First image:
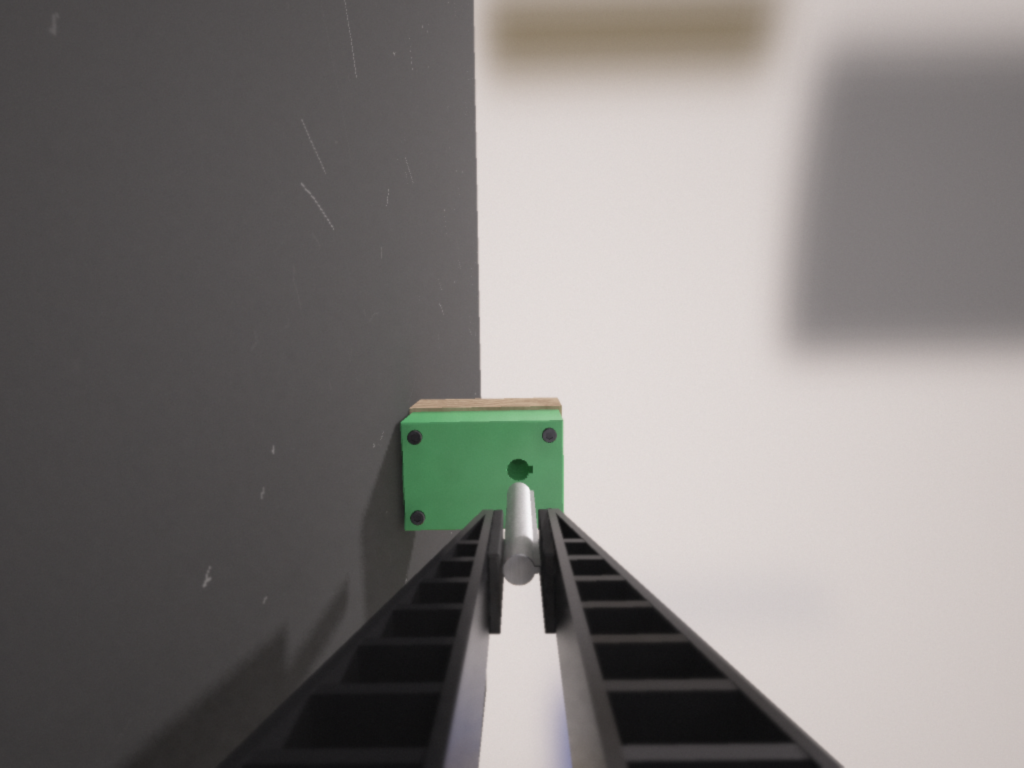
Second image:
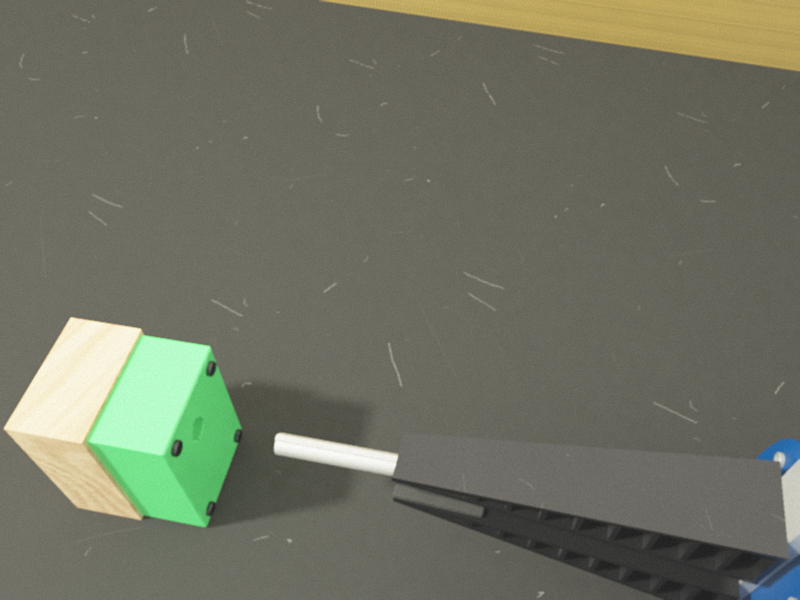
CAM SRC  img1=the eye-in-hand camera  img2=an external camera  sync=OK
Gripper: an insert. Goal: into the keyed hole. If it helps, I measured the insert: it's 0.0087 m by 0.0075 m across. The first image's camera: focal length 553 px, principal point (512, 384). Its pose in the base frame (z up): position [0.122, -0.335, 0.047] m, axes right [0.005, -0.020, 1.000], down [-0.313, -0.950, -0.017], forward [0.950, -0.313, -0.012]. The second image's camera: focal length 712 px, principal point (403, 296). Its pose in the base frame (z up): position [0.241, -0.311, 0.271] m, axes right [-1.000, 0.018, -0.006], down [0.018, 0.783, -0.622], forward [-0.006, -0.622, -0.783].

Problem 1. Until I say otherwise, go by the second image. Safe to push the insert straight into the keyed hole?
Yes. It's lined up and straight, so guide it straight in.
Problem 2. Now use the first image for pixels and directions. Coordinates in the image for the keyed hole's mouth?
(518, 470)
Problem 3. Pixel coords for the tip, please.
(518, 493)
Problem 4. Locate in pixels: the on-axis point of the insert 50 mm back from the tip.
(518, 555)
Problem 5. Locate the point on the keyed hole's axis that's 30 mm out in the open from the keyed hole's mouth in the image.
(518, 494)
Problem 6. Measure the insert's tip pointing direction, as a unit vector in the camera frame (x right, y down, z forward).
[0.01, -0.10, 0.99]
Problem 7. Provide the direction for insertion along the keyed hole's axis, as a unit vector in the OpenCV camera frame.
[0.01, -0.11, 0.99]
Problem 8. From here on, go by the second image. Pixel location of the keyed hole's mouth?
(198, 429)
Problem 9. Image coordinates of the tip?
(277, 443)
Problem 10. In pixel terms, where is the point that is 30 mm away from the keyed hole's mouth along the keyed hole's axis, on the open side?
(279, 443)
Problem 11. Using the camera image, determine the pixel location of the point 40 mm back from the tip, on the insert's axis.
(390, 464)
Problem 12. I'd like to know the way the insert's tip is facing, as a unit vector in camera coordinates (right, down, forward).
[-0.98, -0.15, 0.13]
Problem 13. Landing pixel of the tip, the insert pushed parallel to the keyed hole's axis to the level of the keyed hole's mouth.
(198, 429)
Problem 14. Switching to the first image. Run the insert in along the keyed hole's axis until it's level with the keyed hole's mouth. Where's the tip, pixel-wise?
(518, 469)
